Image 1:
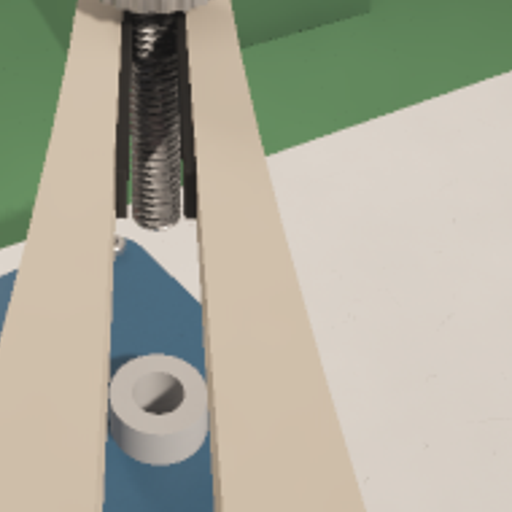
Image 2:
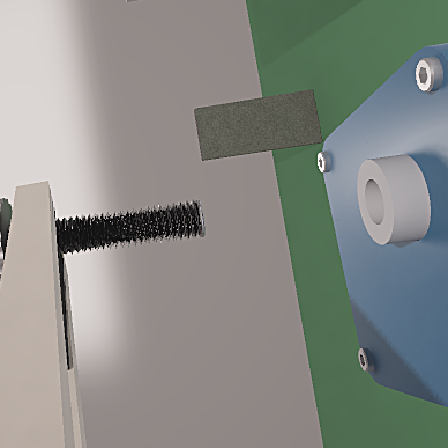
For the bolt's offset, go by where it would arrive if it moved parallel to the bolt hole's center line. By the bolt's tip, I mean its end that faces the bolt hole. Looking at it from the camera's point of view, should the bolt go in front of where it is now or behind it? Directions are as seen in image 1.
front
